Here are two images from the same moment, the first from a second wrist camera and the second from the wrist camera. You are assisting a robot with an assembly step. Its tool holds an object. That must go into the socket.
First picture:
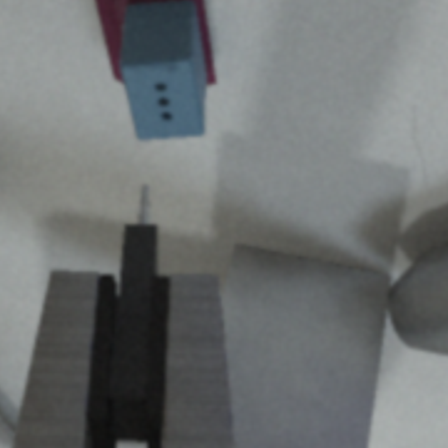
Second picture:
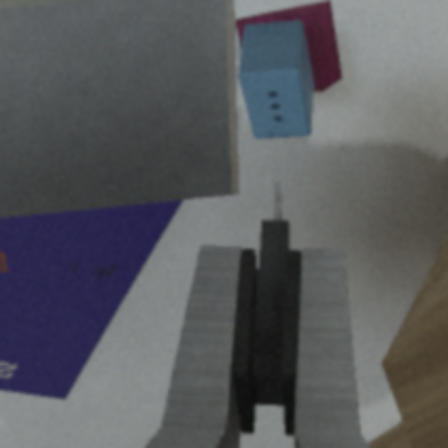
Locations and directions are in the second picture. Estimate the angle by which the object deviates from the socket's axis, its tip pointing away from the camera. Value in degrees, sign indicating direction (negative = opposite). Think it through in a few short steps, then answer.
If it were straight, the object would be seen about 51° from end-on
It's seen about 53° from end-on
Its tail end leans 53 - 51 = 2° away from the camera, so its tip points towards the camera
=> -2
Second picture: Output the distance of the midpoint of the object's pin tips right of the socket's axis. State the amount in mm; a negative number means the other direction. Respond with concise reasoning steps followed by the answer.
Tip at [278, 196], socket at [275, 107]
Gap along the axis ≈ 16.5 mm
Pushed straight in, it lands at [284, 109]
Its miss has a component of 8.9 px right
Scale that way ≈ 6.85 px/mm
Offset = 8.9 / 6.85 = 1.3 mm
=> +1.3
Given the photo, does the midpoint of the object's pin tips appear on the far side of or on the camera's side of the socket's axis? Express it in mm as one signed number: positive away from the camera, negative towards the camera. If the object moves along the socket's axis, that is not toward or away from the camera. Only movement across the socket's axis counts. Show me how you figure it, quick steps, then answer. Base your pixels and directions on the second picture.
The second picture: tip at [278, 196], socket at [275, 107]
The first picture: tip at [146, 202], socket at [163, 102]
Let g be the gap along the axis, d the offset away from the second picture's camera, and s the offset to the right in the second picture
s ≈ 1.3 mm
In the second picture it looks 11.9 mm out along the axis: 0.71 g + 0.7 d = 11.9
In the first picture it looks 11.5 mm out along the axis: 0.71 g - 0.71 d - 0.02 s = 11.5
Solving: g = 16.5 mm, d = 0.3 mm
=> +0.3
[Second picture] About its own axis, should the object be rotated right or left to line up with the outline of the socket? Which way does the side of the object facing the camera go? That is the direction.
left
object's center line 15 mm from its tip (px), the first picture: [137, 307]
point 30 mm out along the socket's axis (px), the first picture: [151, 302]
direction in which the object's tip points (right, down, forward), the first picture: [0.02, -0.77, 0.64]
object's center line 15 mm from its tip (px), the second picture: [273, 291]
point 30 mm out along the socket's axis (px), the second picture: [262, 277]
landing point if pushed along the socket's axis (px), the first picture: [153, 100]
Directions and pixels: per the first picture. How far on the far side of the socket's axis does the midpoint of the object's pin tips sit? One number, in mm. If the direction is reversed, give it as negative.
-0.2
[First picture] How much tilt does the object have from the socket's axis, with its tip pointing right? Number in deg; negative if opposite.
+1
